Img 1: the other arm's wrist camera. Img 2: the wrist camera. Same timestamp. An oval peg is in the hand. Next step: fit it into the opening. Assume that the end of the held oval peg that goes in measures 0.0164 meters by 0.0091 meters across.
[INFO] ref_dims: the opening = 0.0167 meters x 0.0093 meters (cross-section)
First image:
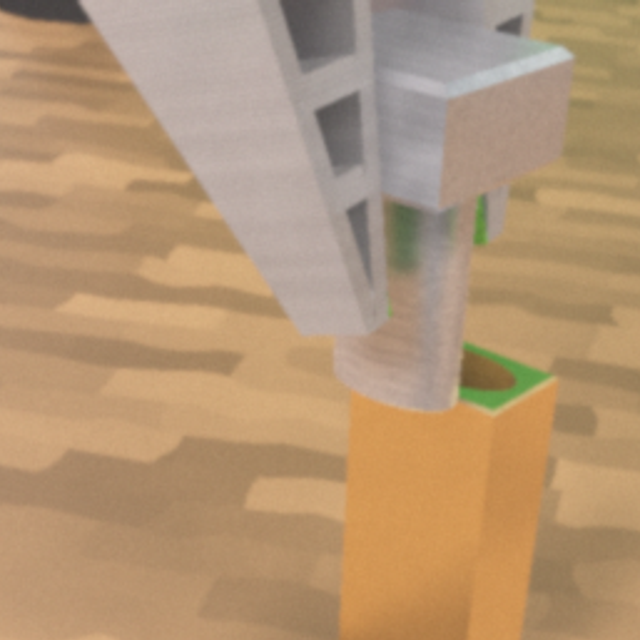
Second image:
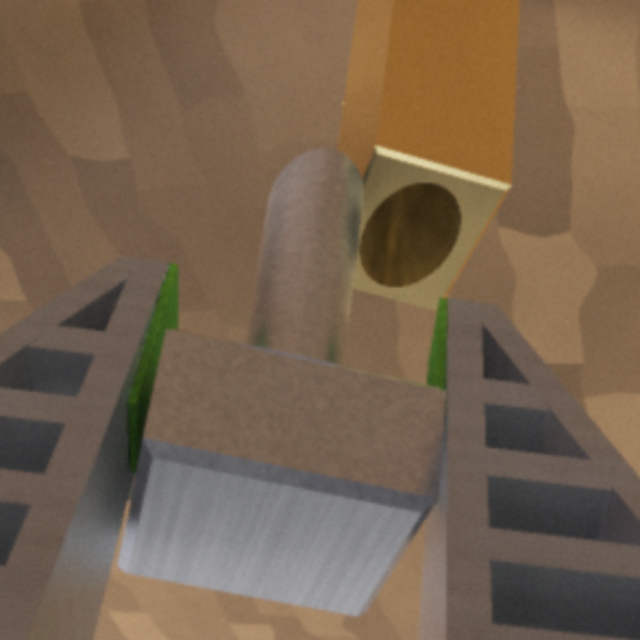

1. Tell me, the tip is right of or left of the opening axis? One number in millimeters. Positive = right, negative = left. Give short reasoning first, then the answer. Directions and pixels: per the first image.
Tip at (394, 387), opening at (455, 365)
Gap along the axis ≈ 0.2 mm
Pushed straight in, it lands at (394, 388)
Its miss has a component of 59.3 px left
Scale that way ≈ 8.49 px/mm
Offset = 59.3 / 8.49 = 7.0 mm
So: -7.0
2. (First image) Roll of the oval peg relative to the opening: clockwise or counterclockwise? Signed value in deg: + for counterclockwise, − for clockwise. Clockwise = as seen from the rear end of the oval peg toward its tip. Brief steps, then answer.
Across its tip, its midline runs from (342, 367) to (448, 408)
Matched to the opening, that would run from (343, 366) to (446, 409)
So it's rolled about 2° counterclockwise
So: 2
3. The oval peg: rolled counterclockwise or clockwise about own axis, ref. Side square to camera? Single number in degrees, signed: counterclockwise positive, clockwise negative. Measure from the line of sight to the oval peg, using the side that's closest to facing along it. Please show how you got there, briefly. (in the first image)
Across its tip, its midline runs from (342, 367) to (448, 408)
Square to the camera, that would run from (328, 383) to (459, 392)
So it's rolled about 34° clockwise
So: -34
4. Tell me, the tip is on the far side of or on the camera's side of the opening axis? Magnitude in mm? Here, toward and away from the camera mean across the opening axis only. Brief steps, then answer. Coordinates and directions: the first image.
The first image: tip at (394, 387), opening at (455, 365)
The second image: tip at (315, 203), opening at (409, 237)
Let g be the gap along the axis, d the offset away from the first image's camera, and s the offset to the right in the first image
s ≈ -7.0 mm
In the first image it looks -3.2 mm out along the axis: 0.9 g + 0.43 d + 0.01 s = -3.2
In the second image it looks -9.5 mm across the axis (right is positive): 0.94 d + 0.35 s = -9.5
Solving: g = 0.1 mm, d = -7.5 mm
So: 7.5 mm to the camera's side
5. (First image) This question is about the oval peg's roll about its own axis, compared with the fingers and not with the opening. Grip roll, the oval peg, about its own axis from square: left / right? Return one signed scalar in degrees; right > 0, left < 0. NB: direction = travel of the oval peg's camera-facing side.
-10
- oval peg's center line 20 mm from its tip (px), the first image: (405, 218)
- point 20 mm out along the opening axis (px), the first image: (471, 201)
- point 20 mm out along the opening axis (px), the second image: (393, 402)
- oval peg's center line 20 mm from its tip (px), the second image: (290, 369)
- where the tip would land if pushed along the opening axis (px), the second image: (315, 202)
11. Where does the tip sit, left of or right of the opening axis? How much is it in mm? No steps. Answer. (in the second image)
9.7 mm left
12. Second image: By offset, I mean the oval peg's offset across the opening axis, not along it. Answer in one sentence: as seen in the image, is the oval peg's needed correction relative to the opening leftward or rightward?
Its needed correction is rightward.
